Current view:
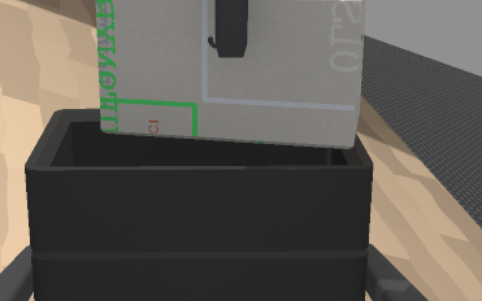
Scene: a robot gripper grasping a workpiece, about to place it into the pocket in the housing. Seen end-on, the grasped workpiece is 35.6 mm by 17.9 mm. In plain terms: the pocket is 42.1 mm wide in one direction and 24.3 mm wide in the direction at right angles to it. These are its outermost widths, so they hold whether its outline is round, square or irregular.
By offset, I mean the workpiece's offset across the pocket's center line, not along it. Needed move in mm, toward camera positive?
-1.1 mm

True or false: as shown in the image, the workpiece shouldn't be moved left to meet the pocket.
False
